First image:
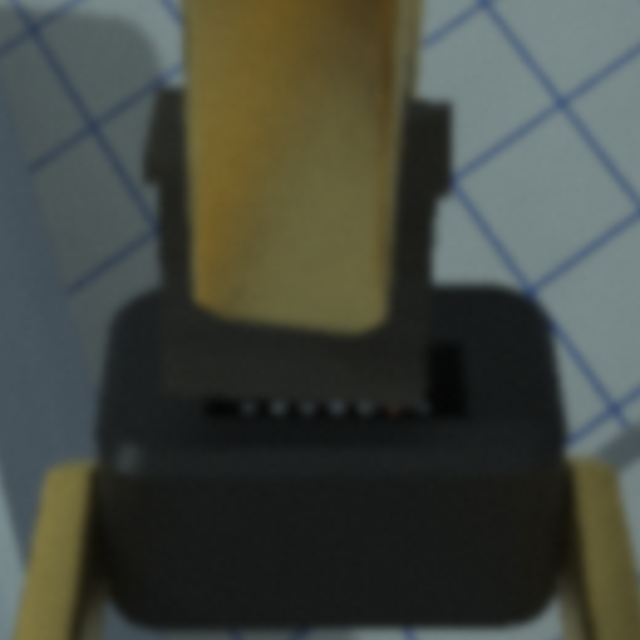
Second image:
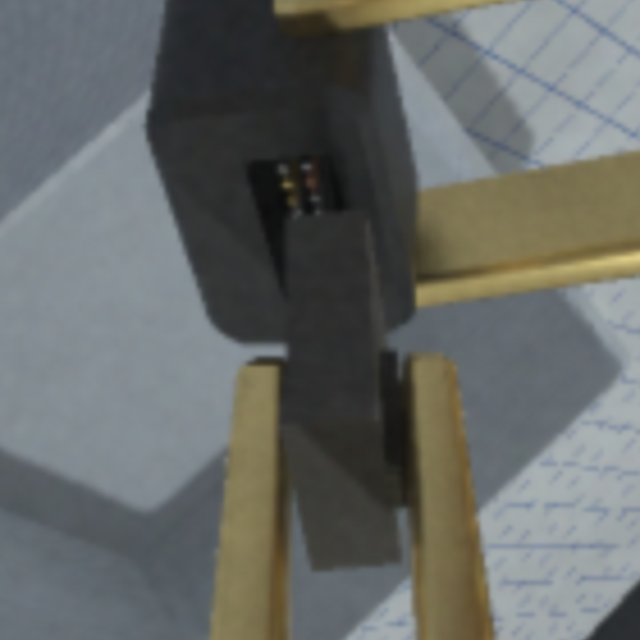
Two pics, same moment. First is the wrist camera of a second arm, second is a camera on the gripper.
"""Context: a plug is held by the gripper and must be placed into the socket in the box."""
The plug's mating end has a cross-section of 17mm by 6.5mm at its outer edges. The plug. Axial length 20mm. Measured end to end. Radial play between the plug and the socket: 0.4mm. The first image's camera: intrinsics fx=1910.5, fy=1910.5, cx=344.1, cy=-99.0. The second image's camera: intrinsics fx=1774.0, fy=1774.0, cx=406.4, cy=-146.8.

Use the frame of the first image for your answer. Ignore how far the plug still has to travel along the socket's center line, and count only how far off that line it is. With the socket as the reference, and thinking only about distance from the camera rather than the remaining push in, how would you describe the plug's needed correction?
Further from the camera
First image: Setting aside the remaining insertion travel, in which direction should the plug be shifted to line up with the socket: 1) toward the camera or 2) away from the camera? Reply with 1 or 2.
2
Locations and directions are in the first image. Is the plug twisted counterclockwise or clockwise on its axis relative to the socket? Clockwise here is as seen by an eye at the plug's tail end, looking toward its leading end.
Clockwise
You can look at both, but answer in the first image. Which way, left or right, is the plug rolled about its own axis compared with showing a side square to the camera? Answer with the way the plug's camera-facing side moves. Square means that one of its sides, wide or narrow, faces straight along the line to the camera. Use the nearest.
Left
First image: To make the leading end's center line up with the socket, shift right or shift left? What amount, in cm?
Right, 0.27 cm
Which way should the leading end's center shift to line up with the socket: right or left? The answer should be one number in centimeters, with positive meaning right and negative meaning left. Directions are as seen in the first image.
0.27
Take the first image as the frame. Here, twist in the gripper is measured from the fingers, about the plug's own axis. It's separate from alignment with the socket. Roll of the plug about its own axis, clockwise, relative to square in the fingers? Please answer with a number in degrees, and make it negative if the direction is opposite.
-5.6
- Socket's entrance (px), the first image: (336, 380)
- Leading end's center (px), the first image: (295, 367)
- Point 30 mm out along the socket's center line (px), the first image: (334, 10)
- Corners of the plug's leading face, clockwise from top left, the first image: (174, 325), (423, 338), (422, 411), (162, 397)
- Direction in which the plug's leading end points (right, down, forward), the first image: [-0.03, 0.84, 0.54]
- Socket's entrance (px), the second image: (306, 229)
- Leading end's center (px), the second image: (338, 280)
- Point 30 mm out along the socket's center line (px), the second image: (284, 564)
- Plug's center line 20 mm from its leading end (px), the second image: (342, 492)
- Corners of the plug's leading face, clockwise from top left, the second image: (286, 214), (367, 206), (387, 342), (312, 349)
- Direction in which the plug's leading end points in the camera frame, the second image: [-0.05, -0.59, 0.81]
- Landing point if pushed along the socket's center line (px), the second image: (340, 247)
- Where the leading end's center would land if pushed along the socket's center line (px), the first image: (296, 405)
